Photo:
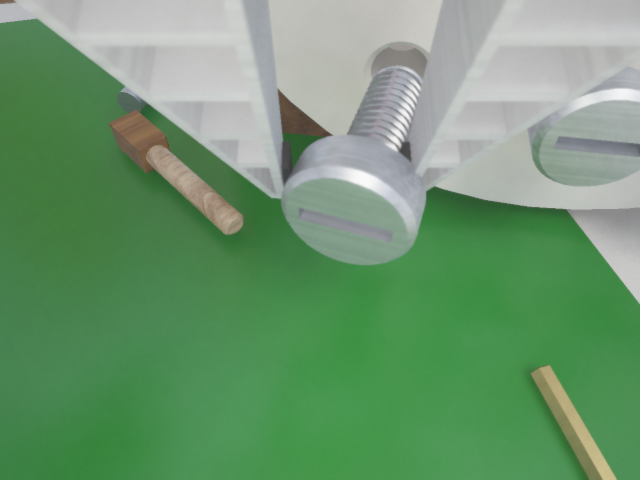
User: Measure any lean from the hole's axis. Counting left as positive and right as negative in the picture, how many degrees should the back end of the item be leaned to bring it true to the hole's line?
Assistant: -10°

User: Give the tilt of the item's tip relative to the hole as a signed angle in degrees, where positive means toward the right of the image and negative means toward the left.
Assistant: +10°
